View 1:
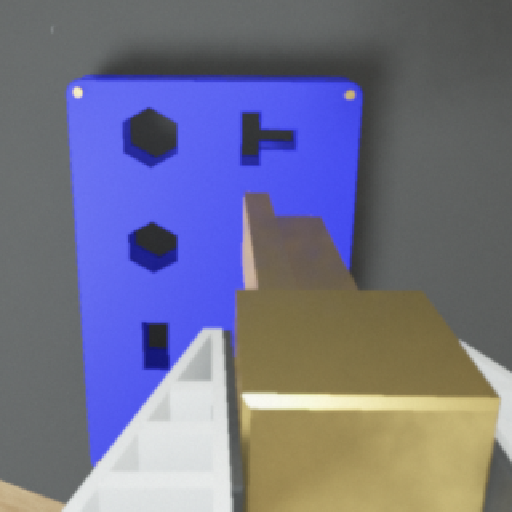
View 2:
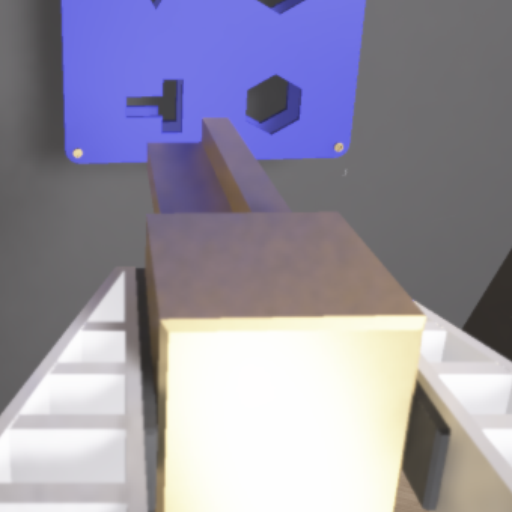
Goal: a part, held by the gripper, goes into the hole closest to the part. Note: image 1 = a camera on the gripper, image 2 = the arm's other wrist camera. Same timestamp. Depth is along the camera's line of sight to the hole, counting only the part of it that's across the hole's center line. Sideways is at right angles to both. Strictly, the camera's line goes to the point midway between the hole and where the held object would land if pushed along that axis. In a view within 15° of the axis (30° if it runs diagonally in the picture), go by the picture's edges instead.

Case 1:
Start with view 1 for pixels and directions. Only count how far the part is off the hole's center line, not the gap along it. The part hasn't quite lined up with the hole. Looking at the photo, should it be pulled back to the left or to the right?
It should be pulled back to the right.

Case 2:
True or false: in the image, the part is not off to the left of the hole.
False

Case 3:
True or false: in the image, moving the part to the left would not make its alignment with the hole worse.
False

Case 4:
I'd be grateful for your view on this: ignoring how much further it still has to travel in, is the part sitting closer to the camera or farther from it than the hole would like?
farther

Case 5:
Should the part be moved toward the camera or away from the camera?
toward the camera

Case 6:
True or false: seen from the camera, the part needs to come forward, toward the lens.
True

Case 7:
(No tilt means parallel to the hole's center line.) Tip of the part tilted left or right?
Left
